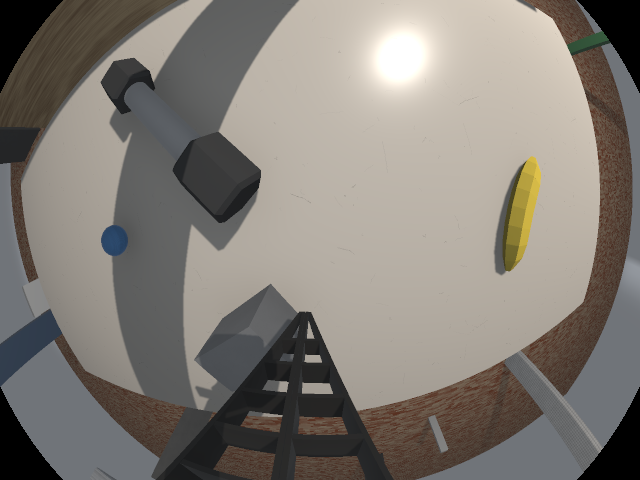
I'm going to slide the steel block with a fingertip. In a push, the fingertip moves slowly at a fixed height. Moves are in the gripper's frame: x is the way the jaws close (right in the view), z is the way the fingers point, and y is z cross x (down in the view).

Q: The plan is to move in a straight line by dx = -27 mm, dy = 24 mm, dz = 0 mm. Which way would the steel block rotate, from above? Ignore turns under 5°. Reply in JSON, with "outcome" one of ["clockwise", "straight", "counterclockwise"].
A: {"outcome": "straight"}

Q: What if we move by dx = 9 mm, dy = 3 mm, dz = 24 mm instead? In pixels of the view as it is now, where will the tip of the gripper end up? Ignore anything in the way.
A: (321, 300)

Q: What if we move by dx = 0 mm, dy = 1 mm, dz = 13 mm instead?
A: (306, 305)

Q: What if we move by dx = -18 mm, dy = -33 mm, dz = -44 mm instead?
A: (246, 304)

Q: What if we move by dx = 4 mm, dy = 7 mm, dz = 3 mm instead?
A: (311, 322)
